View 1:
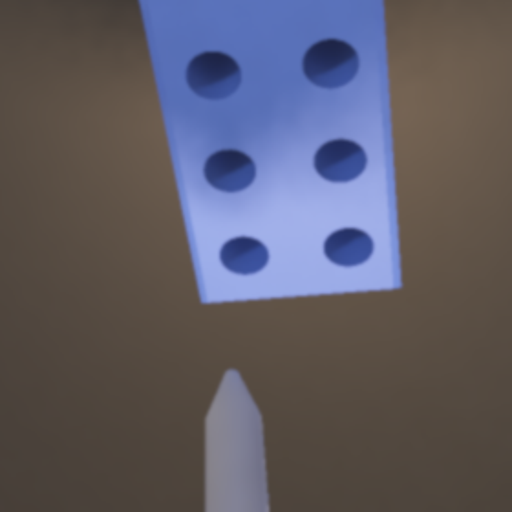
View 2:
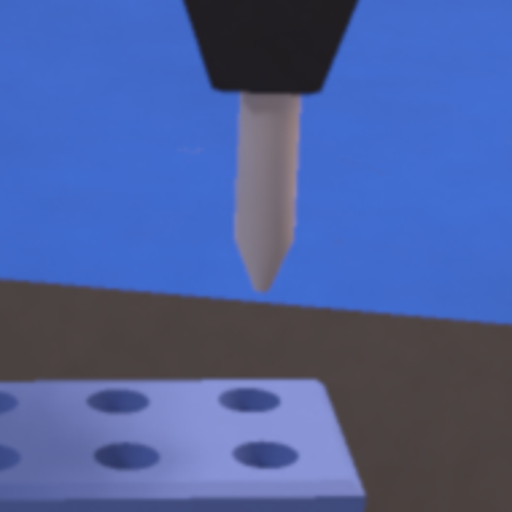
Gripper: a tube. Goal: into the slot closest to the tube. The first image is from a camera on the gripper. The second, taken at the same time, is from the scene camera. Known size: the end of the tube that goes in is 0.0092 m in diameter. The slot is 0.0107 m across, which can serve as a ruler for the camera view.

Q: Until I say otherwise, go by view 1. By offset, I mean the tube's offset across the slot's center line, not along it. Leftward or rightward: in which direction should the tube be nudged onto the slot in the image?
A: Rightward
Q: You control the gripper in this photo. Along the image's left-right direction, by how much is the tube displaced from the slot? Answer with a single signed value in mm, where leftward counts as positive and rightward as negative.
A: +1.4 mm
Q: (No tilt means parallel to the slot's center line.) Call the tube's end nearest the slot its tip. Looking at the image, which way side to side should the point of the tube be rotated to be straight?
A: Right
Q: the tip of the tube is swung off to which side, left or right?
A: left
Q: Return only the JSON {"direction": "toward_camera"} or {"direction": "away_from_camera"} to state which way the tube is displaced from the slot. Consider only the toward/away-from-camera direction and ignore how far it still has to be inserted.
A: {"direction": "toward_camera"}
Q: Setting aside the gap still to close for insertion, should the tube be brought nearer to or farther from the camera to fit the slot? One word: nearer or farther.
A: farther
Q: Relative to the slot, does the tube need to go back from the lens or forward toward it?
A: Back from the lens, 1.6 mm.
